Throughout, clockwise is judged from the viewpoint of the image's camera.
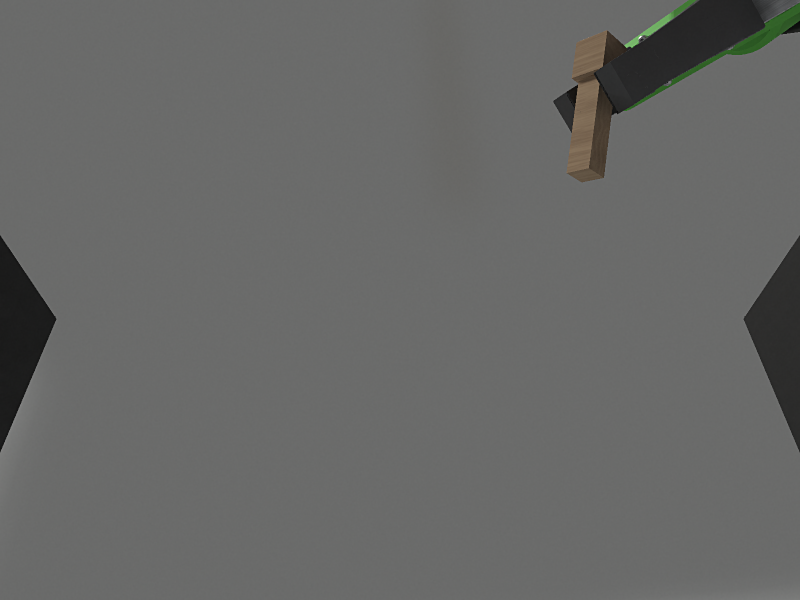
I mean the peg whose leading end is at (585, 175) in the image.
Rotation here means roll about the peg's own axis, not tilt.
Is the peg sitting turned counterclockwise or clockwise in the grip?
clockwise
